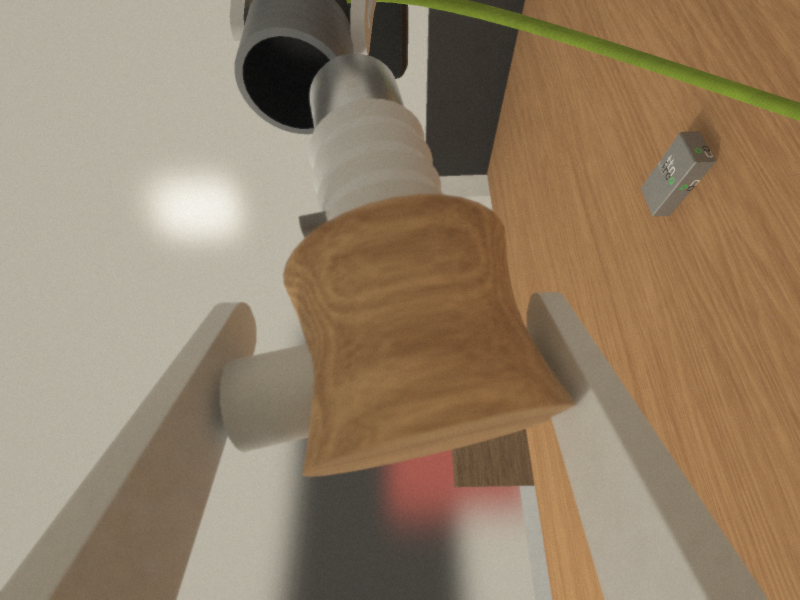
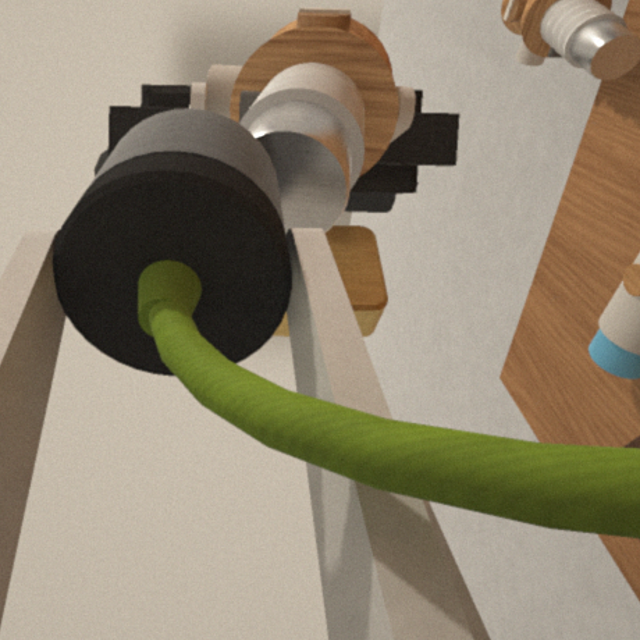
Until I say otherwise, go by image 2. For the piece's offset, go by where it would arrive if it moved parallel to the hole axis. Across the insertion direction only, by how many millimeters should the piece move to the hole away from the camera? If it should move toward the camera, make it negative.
-1 mm

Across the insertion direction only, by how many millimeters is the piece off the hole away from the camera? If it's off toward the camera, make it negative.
+1 mm

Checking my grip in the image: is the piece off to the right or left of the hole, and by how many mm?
Right, 15 mm

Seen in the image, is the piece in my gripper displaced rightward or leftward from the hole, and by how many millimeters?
Rightward, 15 mm

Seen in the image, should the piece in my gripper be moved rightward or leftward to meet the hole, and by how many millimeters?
Leftward, 15 mm

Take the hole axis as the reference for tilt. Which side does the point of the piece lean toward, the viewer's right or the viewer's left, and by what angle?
The viewer's left, 11°

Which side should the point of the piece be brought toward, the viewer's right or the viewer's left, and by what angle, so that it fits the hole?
The viewer's right, 11°

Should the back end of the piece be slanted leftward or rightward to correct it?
It should be slanted leftward.
